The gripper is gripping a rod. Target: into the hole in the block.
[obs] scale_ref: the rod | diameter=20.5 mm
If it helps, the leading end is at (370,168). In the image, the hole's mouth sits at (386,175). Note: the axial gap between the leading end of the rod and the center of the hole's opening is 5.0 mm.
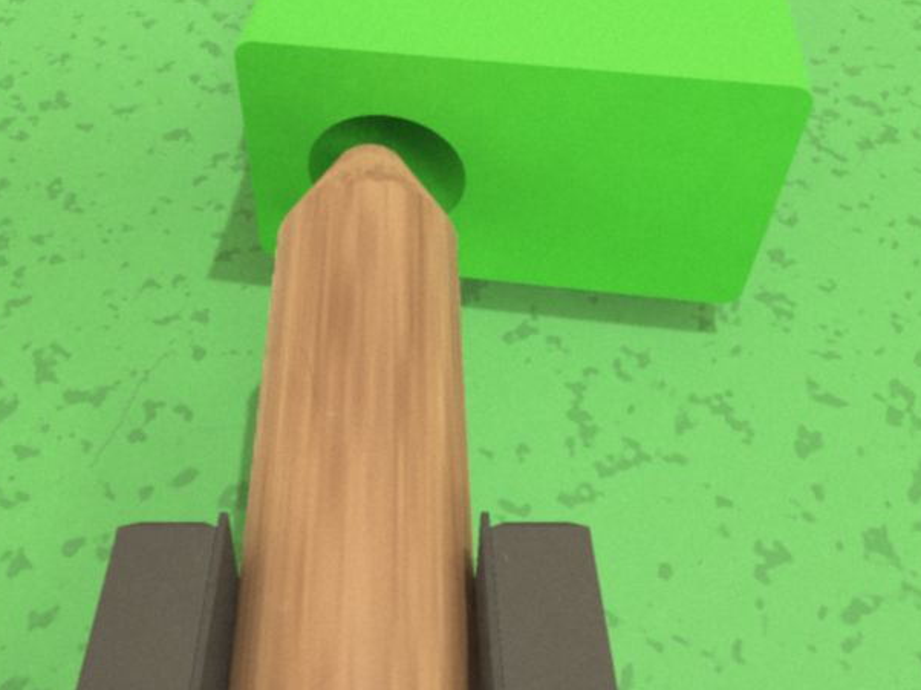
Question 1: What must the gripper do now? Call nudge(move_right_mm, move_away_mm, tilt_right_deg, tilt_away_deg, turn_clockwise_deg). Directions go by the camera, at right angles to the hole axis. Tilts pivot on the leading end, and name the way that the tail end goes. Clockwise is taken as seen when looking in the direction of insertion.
nudge(2.2, 5.6, -8, 0, 0)
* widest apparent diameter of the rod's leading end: 65 px
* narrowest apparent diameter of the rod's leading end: 45 px
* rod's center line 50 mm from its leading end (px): (357,579)
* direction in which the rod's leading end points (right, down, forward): [0.00, -0.71, 0.71]
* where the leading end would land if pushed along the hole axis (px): (376,140)
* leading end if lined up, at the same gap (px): (380,202)
